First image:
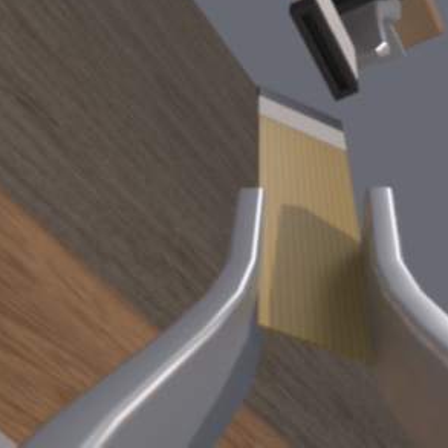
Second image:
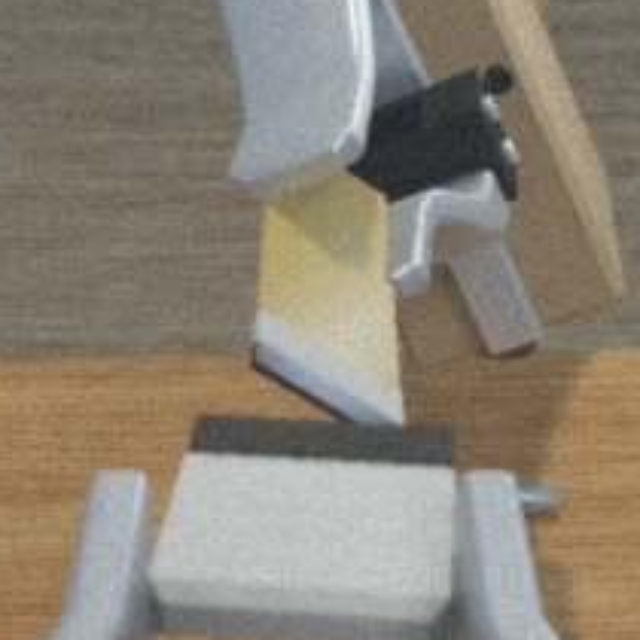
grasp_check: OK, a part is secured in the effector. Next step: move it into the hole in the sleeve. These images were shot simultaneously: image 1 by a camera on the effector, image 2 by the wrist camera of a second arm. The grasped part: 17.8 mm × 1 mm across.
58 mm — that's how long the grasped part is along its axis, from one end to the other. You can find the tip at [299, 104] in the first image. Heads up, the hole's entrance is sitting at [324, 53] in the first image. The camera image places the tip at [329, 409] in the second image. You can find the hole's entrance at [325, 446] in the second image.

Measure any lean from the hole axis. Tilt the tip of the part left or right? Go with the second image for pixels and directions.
Left

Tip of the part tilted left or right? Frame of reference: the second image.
Right

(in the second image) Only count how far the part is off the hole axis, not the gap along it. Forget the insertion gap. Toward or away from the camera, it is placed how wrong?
Too far away from the camera

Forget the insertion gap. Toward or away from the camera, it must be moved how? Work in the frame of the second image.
Toward the camera

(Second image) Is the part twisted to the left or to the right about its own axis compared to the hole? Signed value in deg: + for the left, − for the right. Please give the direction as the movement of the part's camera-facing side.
-35

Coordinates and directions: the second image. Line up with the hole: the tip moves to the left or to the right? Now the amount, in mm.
0.2 mm right

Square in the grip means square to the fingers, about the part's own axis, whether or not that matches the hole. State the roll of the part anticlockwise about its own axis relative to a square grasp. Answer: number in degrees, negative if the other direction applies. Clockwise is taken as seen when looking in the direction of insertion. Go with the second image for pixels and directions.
-30
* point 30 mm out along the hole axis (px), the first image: [327, 126]
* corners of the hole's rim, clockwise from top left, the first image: [300, 16], [309, 12], [348, 88], [339, 92]
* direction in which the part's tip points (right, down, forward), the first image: [-0.08, -0.52, 0.85]
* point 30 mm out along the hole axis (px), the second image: [351, 286]
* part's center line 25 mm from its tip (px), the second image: [328, 284]
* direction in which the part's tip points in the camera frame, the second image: [-0.01, 0.49, -0.87]
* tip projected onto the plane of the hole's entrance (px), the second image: [313, 502]
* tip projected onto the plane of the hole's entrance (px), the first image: [300, 68]

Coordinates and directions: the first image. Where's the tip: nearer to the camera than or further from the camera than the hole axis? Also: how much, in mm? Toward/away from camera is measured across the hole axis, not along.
3.5 mm further

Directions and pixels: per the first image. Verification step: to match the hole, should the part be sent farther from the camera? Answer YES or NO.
NO

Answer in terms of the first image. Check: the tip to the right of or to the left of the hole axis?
left
